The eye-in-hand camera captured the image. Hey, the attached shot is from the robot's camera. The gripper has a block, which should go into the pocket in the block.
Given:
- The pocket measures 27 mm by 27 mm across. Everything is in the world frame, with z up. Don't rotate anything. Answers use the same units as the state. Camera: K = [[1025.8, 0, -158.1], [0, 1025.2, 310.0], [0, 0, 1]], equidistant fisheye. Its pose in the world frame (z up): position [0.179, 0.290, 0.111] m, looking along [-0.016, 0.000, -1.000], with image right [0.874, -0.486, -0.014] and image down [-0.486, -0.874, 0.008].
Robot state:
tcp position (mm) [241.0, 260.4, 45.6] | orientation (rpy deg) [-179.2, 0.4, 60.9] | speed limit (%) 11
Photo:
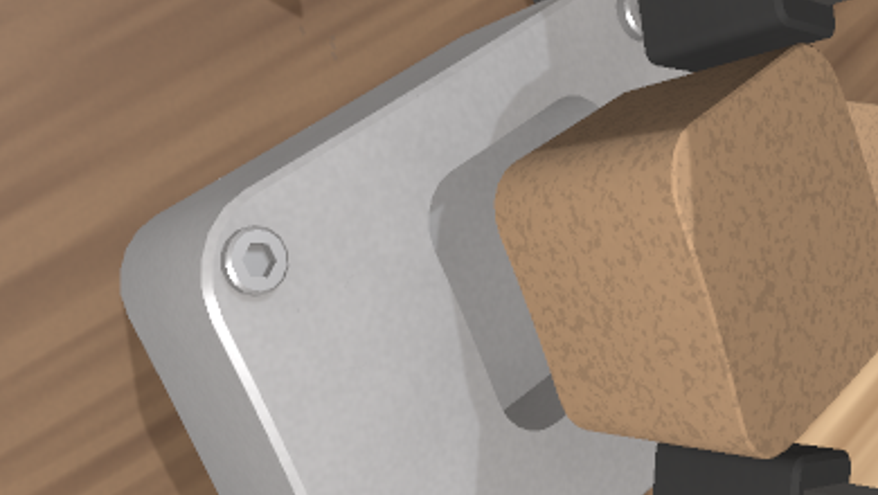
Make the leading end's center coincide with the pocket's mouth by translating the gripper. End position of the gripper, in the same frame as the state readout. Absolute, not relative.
[240.9, 260.4, 36.8]
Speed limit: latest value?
11%
